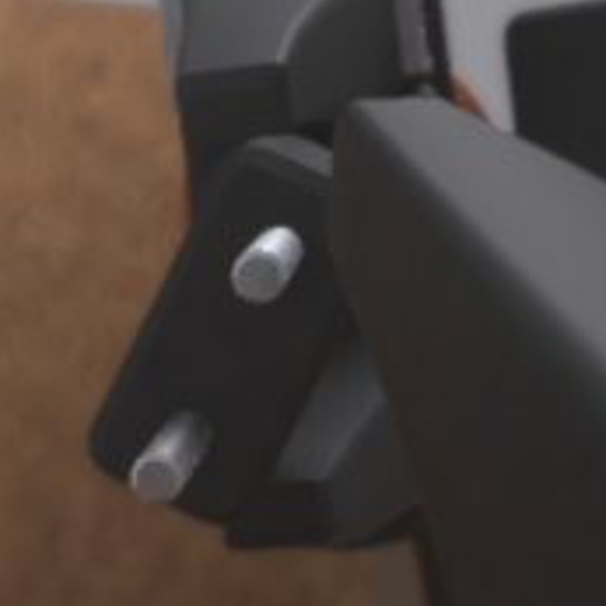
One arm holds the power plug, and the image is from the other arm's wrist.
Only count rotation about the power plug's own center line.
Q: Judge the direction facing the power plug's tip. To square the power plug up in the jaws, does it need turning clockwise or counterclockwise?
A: counterclockwise

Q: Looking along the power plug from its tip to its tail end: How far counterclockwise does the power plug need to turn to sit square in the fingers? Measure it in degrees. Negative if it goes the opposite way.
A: +31.8

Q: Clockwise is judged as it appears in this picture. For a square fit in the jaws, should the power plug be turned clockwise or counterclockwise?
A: counterclockwise

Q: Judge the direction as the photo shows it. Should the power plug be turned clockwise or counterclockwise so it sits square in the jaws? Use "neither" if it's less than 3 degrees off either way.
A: counterclockwise
